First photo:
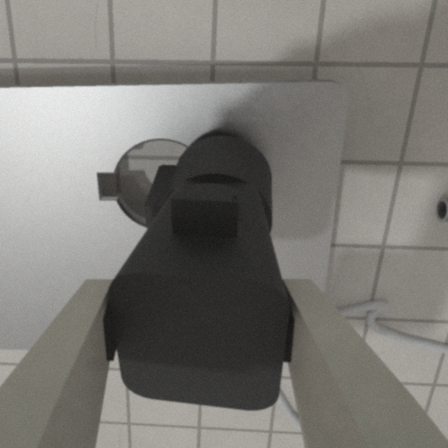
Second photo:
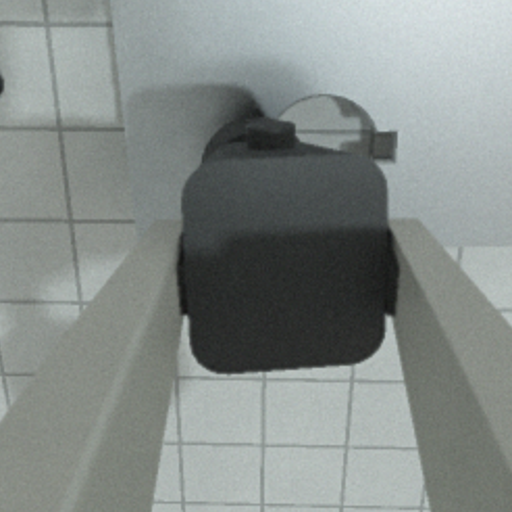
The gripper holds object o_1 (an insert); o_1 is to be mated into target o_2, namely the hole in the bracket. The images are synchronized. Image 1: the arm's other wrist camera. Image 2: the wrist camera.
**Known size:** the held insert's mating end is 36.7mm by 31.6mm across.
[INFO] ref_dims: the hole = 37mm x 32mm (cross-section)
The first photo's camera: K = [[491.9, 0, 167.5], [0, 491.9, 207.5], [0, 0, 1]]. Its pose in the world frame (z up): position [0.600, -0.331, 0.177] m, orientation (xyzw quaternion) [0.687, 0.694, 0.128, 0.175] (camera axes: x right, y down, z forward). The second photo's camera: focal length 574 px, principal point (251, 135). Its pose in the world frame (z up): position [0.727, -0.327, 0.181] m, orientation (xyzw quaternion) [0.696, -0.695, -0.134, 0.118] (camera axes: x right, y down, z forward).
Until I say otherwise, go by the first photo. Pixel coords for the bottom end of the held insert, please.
(222, 177)

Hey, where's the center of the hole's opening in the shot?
(161, 186)

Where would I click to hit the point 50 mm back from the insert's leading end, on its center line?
(207, 280)

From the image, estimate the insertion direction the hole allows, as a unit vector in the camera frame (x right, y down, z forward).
[0.07, -0.42, 0.91]

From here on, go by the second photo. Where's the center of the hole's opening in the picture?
(322, 149)

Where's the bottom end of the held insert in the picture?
(253, 168)

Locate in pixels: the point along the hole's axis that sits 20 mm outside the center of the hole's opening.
(329, 177)

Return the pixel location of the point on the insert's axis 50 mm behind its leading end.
(273, 226)

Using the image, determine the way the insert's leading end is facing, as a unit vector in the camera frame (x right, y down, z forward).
[-0.08, -0.19, 0.98]

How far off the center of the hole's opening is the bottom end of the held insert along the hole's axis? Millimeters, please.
3.1 mm

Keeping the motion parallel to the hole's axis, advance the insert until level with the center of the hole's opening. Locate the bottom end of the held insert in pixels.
(254, 163)

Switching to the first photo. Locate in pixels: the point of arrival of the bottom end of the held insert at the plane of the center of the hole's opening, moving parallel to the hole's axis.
(222, 173)

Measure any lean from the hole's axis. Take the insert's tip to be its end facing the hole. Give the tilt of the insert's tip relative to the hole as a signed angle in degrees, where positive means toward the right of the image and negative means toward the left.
+5°

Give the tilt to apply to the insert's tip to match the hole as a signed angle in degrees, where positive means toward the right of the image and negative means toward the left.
-5°

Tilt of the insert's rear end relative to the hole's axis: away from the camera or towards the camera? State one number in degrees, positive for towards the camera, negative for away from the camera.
-10

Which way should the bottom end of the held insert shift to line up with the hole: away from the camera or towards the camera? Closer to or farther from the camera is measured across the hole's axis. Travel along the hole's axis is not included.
Away

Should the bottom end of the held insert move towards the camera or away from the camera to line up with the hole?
Away

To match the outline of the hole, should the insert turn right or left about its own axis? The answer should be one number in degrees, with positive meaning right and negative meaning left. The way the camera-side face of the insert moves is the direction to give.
0

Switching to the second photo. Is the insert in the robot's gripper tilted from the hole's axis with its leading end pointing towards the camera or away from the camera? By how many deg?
Away, 9°

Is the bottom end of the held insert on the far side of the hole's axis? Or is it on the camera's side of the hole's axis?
Far side

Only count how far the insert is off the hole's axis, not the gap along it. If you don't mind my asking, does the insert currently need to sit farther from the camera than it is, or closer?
closer
